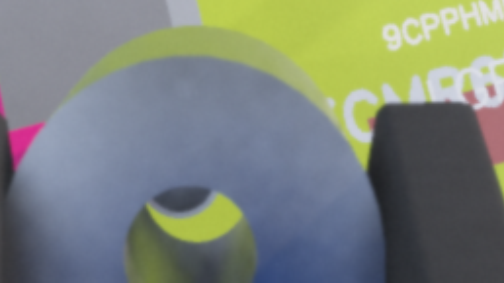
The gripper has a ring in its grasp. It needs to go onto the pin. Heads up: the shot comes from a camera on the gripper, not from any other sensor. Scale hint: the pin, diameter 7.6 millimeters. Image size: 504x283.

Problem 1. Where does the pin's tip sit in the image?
(180, 174)
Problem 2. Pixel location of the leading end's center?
(196, 185)
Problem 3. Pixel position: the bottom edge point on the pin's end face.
(180, 212)
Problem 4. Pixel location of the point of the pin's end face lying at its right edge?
(215, 174)
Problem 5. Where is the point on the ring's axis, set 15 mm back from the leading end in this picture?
(190, 253)
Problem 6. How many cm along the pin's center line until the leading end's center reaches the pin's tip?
Can't tell exactly from nearly end-on: probably 0.00 to 1.00 cm. A side view would help.
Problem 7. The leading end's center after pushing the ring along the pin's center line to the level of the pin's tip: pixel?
(195, 177)
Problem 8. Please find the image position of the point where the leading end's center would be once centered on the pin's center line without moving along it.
(180, 182)
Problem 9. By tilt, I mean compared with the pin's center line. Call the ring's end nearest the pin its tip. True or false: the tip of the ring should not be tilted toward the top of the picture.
True
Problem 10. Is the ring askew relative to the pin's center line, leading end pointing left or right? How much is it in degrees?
Right, 3 deg
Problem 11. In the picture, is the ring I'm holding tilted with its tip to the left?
No
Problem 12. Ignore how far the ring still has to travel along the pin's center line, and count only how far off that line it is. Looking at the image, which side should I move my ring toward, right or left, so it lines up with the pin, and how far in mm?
Left, 1.4 mm
